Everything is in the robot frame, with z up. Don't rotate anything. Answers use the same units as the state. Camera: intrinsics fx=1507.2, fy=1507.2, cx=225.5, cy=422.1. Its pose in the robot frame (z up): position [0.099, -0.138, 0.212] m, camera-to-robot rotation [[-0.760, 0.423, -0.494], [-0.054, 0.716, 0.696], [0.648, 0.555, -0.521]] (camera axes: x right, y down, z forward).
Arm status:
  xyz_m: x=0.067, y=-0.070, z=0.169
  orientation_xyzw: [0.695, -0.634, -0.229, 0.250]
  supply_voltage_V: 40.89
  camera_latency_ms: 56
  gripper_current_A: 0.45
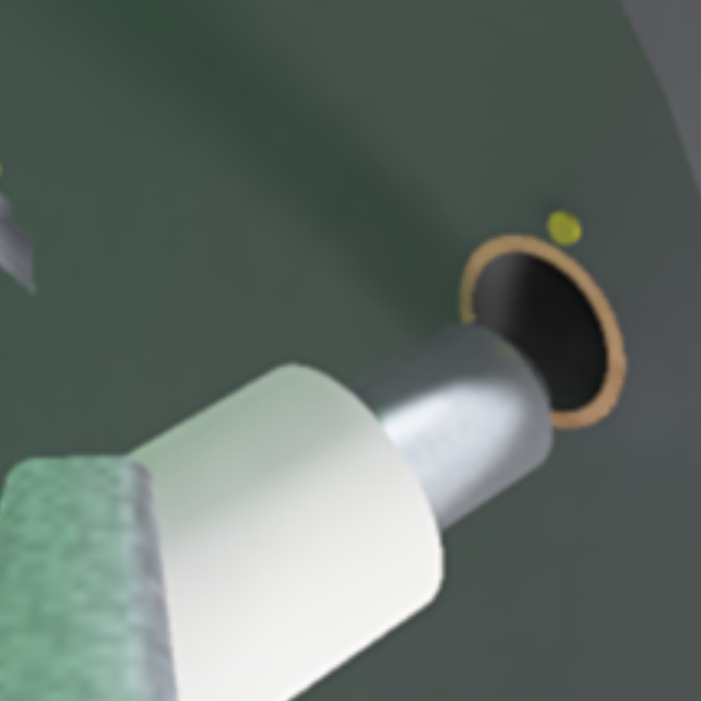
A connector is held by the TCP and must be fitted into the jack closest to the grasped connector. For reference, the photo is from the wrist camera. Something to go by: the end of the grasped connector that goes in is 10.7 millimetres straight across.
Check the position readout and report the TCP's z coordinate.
0.169 m
